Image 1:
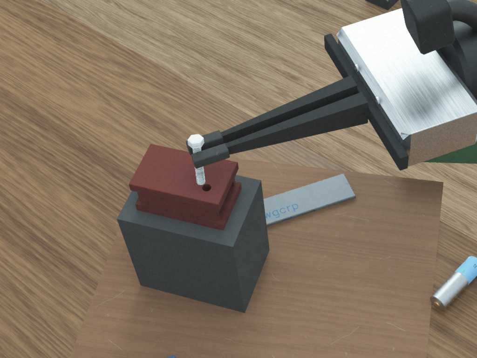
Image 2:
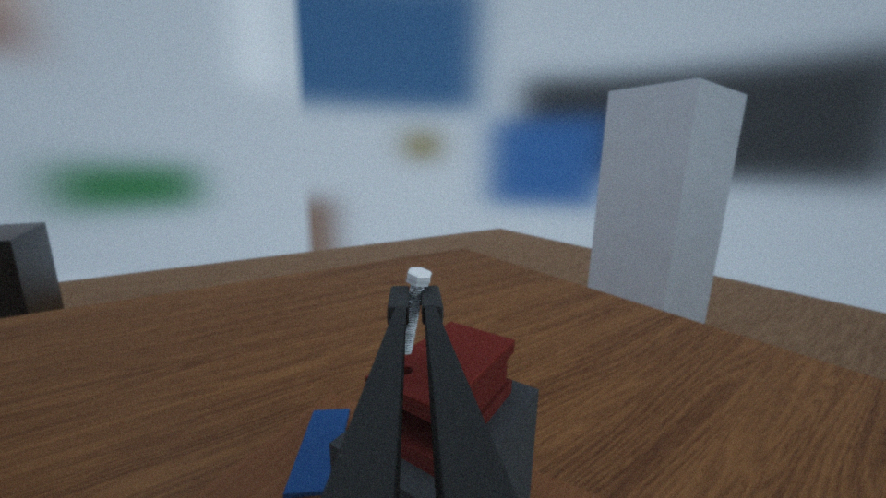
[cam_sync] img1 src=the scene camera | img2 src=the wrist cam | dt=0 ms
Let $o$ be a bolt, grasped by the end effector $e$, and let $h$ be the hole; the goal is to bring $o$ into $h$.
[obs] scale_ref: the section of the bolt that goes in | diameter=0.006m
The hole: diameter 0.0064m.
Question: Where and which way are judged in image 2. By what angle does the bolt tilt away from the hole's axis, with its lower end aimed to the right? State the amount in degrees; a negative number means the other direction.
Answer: -9

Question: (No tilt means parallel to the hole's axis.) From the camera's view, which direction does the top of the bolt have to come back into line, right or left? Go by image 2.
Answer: Left
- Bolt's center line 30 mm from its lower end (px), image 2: (416, 290)
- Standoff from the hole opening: 7.7 mm
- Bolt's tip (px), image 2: (405, 351)
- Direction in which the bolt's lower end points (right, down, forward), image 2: [-0.19, 0.94, 0.28]

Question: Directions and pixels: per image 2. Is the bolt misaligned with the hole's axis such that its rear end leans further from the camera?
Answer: No
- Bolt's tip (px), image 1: (201, 182)
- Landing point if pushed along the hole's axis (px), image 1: (202, 189)
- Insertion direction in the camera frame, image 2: [-0.02, 0.98, 0.22]
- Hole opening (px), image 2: (405, 370)
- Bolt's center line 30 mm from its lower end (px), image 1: (196, 148)
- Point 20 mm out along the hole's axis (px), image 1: (202, 169)
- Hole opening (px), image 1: (206, 187)
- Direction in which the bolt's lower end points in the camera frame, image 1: [0.07, 0.76, 0.65]
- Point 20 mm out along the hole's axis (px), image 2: (405, 328)
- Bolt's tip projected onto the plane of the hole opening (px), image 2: (405, 366)

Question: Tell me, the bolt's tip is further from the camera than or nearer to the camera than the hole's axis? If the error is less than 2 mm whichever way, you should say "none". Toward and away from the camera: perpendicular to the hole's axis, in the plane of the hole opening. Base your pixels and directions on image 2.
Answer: Further

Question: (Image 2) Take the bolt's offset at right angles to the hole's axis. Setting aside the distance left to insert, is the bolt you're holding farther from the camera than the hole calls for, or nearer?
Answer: Farther
